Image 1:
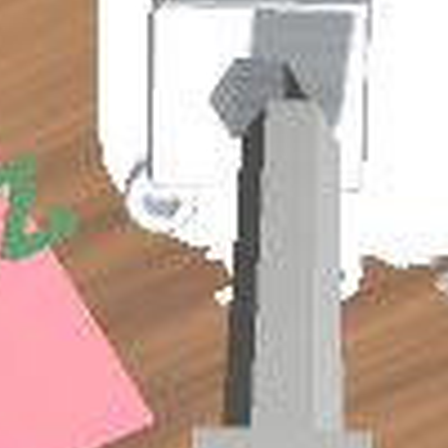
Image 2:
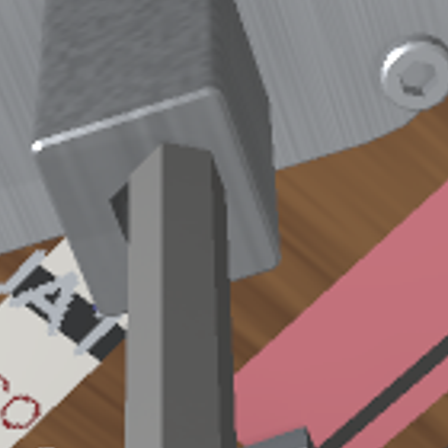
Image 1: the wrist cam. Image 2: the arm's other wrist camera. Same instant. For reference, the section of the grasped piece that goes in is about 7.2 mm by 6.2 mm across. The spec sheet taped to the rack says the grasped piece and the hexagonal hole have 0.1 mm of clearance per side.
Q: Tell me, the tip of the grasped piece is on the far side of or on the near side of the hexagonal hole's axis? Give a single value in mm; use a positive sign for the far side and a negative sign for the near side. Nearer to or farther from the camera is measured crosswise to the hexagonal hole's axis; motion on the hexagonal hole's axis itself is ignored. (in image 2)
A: -3.1

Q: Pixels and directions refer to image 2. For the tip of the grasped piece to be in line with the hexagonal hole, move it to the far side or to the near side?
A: far side

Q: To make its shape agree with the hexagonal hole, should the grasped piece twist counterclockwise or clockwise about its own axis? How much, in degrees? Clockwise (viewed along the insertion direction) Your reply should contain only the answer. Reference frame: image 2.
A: 0.0°

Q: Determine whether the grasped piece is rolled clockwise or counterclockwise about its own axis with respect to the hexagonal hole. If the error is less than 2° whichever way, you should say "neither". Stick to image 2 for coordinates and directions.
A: neither

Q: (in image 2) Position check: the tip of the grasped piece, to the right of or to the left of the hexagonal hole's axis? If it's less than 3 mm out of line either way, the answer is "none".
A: none

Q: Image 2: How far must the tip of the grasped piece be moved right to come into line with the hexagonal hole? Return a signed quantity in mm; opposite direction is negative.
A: -1.5
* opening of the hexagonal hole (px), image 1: [258, 100]
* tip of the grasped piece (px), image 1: [290, 140]
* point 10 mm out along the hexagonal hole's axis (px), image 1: [254, 159]
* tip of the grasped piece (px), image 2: [178, 183]
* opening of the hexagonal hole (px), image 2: [158, 209]
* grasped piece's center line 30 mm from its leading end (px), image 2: [180, 417]
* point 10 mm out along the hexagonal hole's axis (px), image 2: [157, 279]
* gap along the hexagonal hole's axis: 1.6 mm
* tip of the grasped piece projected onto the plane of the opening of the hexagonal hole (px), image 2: [178, 172]
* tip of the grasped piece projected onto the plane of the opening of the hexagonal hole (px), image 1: [290, 131]
